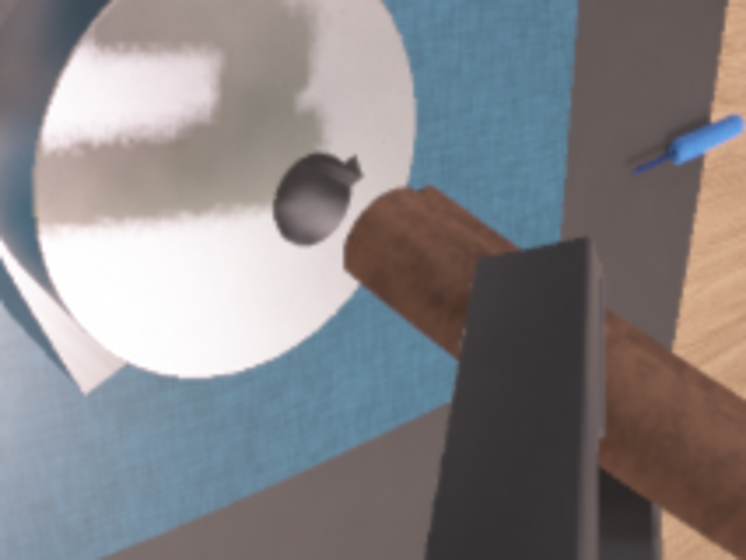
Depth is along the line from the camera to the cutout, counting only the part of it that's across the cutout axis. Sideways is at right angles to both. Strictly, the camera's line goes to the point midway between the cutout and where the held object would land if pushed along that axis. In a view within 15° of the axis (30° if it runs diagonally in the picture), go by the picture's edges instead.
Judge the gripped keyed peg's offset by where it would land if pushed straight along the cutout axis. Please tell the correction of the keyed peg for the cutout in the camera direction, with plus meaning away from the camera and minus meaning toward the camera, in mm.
+12.3 mm
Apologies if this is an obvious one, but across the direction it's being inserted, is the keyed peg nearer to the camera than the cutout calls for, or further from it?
nearer
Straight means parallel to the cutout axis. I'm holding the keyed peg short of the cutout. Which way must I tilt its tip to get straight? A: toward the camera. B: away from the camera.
B
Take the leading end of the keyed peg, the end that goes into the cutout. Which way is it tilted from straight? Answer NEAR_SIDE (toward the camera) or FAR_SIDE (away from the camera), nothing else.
NEAR_SIDE
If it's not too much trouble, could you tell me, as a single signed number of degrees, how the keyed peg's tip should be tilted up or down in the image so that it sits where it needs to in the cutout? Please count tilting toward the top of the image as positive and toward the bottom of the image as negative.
-11°
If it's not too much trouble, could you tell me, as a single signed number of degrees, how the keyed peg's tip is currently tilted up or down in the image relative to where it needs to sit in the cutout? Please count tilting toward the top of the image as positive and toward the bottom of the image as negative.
+11°
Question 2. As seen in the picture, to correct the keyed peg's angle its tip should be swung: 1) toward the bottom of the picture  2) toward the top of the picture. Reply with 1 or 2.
1
